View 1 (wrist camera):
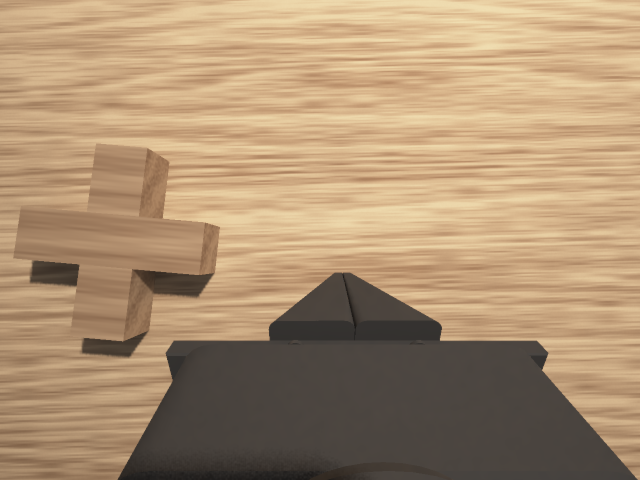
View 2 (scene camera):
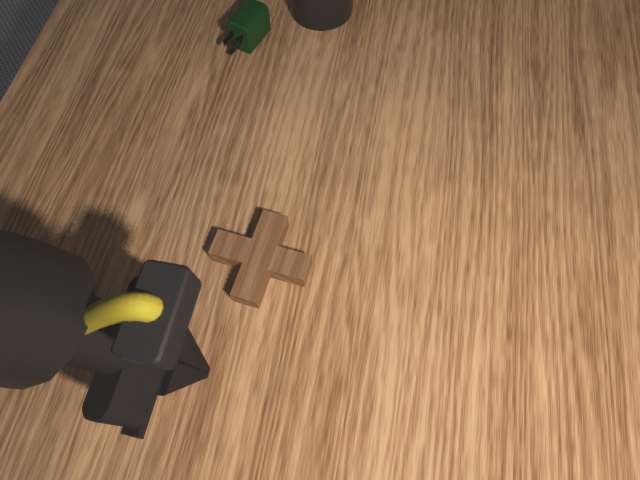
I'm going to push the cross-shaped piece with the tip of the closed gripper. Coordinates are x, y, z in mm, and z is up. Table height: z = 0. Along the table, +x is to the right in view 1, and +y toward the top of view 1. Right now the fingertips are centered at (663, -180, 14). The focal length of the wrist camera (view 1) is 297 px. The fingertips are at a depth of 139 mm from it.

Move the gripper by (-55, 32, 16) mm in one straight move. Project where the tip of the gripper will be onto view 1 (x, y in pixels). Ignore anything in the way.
(215, 204)

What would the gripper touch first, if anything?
Nothing
